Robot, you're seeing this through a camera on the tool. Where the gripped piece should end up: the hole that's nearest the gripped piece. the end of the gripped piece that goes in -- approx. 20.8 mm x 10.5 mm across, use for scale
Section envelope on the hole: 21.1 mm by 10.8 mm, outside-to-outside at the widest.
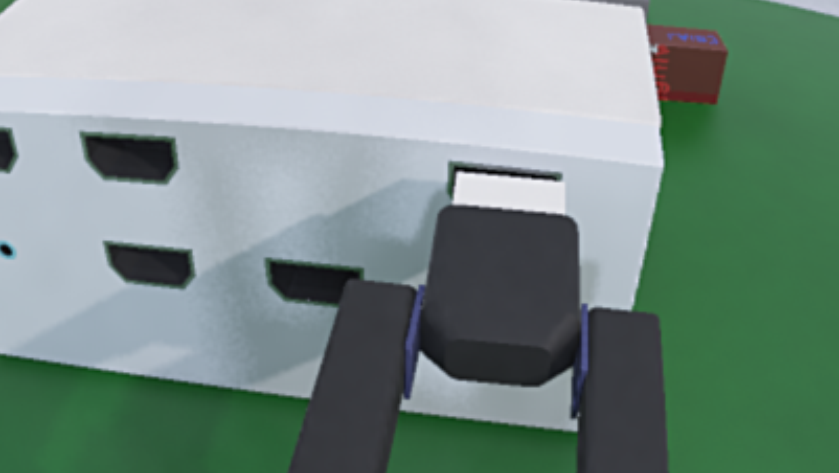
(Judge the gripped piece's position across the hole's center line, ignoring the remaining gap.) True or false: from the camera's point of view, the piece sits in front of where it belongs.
True
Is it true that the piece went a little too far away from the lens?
No
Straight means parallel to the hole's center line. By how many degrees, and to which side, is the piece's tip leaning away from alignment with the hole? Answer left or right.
2 degrees, left
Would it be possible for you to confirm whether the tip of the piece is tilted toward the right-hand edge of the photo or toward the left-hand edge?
It is tilted toward the left-hand edge.
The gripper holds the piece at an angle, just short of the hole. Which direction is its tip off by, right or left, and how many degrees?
Left, 2 degrees
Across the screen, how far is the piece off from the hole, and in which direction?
1.3 mm to the right
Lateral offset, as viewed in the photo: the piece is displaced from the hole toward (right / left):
Right
